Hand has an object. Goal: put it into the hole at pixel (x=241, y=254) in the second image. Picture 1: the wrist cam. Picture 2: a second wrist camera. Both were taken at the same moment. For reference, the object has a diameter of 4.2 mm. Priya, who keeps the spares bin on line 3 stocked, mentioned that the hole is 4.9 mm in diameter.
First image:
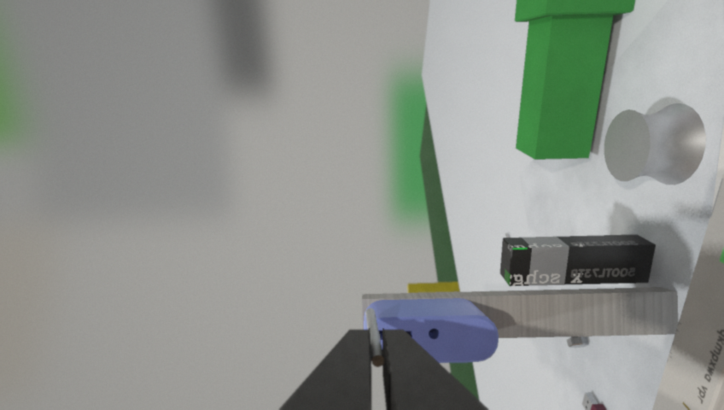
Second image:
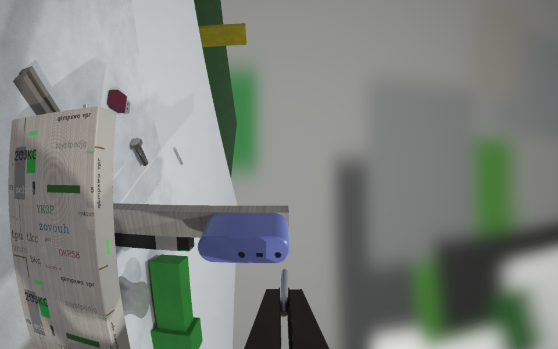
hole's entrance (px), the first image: (434, 333)
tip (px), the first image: (370, 312)
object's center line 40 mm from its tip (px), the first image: (377, 356)
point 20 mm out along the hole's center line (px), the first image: (442, 350)
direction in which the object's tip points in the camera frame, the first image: [-0.04, -0.11, 0.99]
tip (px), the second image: (284, 271)
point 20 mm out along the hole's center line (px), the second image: (237, 274)
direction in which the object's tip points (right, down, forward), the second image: [0.03, -0.22, 0.98]
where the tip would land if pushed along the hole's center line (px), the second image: (284, 268)
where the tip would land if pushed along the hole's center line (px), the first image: (370, 310)
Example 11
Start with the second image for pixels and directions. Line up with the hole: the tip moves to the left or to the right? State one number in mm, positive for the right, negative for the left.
-29
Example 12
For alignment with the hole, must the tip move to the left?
yes
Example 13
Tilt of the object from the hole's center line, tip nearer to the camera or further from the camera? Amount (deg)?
further, 6°
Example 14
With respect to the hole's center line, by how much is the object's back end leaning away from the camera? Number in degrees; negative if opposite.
-6
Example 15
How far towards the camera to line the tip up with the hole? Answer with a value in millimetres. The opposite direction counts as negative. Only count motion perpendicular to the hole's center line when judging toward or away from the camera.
9
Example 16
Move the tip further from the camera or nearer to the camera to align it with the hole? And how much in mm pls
nearer, 9 mm
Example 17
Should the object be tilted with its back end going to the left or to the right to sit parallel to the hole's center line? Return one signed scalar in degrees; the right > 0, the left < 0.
3
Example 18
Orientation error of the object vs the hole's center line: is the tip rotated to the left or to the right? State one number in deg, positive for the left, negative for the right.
-3
